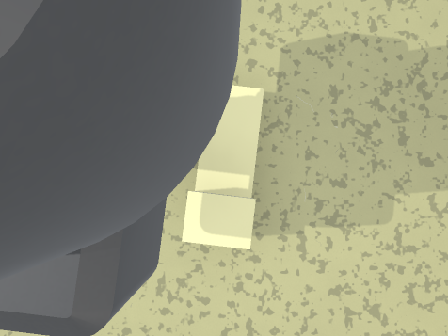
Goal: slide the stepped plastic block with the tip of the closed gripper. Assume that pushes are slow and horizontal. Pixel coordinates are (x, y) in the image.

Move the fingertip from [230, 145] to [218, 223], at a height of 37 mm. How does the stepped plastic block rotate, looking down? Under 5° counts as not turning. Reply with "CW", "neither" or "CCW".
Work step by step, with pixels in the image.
In the image, it goes mostly down.
The center of mass is at [224, 180].
The push's line passes through the center of mass.
Pushing down, through the center of mass, slides it with almost no turn.
Answer: neither
